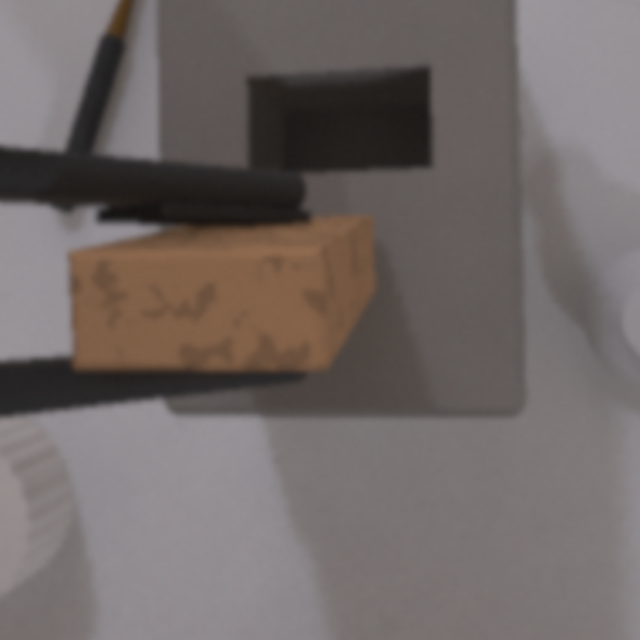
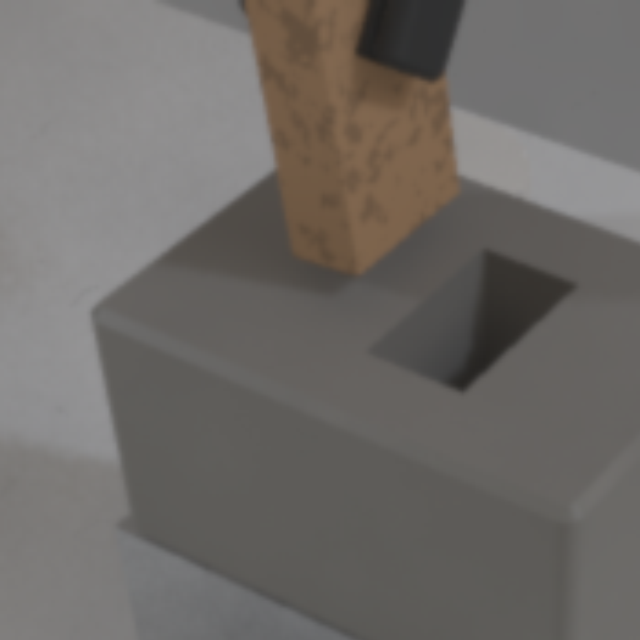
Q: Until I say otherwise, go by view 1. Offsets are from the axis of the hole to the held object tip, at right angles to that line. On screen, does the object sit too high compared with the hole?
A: No
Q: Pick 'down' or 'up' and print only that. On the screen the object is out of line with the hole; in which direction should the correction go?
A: up
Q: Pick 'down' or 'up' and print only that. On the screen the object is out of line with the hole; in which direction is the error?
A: down
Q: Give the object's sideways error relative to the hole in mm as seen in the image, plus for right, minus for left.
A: -6 mm
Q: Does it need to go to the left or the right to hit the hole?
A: right
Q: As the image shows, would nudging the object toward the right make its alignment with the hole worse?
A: No
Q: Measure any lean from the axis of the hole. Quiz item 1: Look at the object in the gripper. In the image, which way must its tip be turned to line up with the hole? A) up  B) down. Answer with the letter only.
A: B
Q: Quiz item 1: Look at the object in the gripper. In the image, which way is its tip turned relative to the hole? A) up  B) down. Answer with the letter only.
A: A
